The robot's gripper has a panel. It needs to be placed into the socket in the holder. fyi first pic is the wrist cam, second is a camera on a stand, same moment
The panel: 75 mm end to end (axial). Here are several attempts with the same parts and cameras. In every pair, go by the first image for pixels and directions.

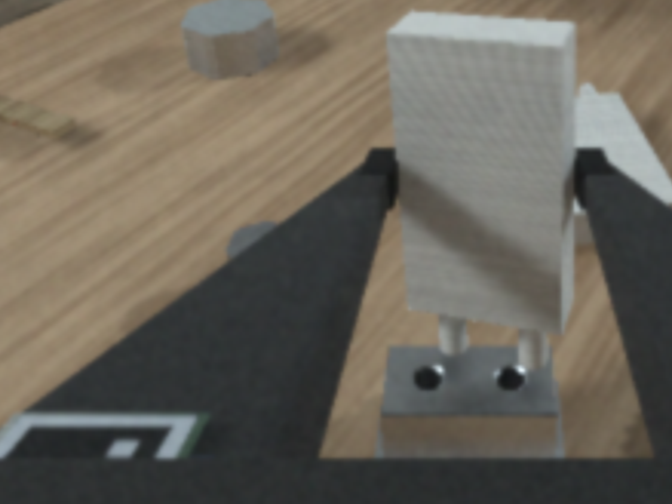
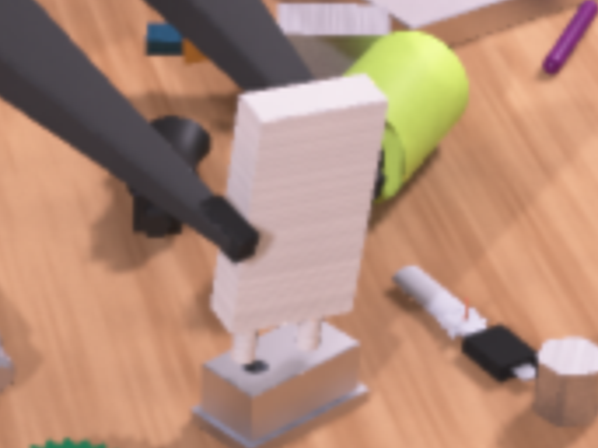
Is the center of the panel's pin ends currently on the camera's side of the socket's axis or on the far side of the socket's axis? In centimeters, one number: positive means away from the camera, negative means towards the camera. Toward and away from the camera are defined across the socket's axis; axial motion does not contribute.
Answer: 0.3

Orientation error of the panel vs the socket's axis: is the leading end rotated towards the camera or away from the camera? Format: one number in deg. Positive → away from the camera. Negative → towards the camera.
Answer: -6

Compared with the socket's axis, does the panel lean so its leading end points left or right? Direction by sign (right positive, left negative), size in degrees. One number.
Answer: 2

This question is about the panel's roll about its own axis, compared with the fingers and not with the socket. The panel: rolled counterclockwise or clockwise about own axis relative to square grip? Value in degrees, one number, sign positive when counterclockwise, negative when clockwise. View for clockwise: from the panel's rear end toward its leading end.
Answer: -16

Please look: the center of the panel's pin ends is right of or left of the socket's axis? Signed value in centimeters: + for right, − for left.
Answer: 0.5

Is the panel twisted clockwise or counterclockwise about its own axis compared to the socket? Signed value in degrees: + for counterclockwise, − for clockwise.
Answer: -16
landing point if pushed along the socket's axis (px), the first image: [492, 367]

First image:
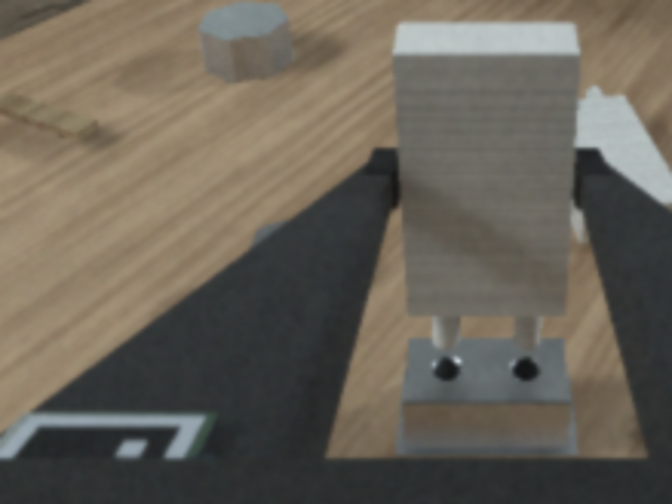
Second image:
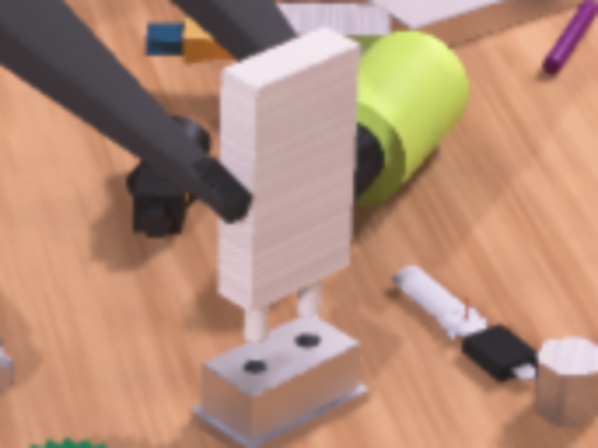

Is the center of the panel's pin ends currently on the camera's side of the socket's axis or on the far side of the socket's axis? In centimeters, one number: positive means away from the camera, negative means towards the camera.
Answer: 0.0

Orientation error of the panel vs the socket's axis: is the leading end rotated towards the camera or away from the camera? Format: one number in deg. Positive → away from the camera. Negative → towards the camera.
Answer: 0

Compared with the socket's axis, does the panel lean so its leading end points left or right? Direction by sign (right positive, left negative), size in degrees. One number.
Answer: 0

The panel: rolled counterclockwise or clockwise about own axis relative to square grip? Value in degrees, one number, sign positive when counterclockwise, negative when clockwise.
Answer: 0

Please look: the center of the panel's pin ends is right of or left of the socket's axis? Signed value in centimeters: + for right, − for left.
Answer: 0.0

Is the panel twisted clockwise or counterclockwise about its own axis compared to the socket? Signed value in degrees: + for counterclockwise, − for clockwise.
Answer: 0
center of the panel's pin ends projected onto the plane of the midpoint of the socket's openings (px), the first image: [486, 368]
